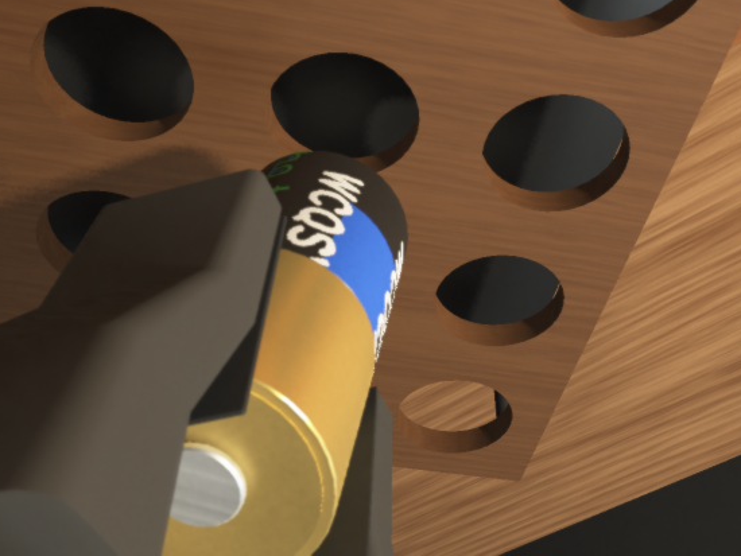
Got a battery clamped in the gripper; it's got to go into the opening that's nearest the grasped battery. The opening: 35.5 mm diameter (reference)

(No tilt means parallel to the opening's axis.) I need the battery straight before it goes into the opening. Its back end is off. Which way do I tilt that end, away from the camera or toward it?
Away from the camera.
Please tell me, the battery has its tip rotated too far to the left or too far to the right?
Too far to the right.
